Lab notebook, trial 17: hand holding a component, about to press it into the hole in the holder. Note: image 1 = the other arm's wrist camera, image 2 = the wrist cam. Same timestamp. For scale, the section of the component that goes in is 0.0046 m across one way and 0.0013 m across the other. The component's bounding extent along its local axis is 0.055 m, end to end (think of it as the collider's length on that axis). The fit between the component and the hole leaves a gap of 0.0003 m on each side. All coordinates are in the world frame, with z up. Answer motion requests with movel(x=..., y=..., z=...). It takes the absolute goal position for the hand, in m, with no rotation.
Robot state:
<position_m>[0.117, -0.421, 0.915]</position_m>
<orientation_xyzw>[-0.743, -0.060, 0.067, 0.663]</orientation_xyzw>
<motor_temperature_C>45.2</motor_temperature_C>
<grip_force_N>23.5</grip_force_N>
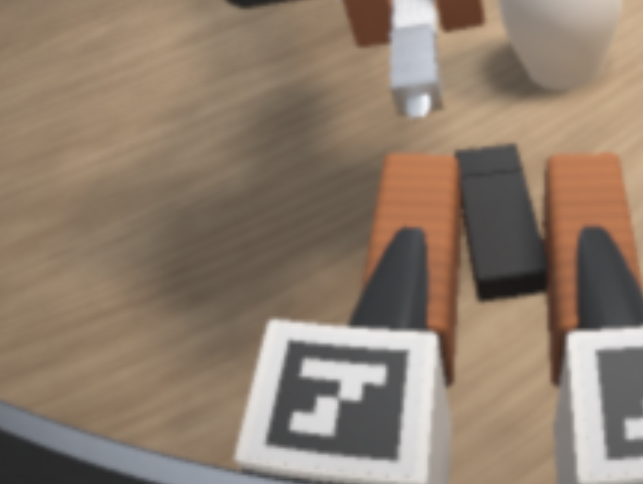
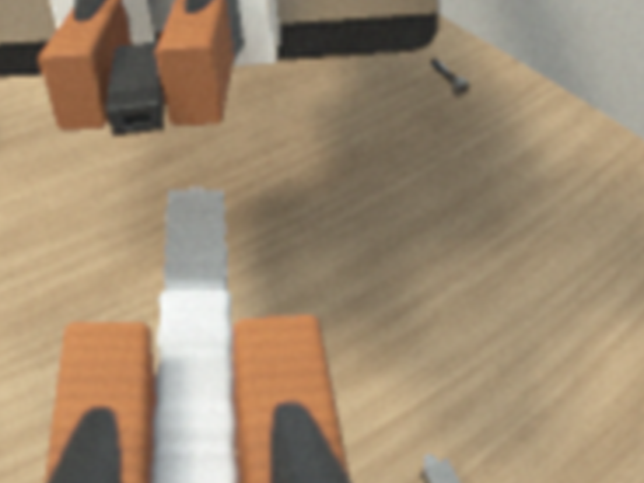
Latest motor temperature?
45.2 C
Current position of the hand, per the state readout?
[0.117, -0.421, 0.915]
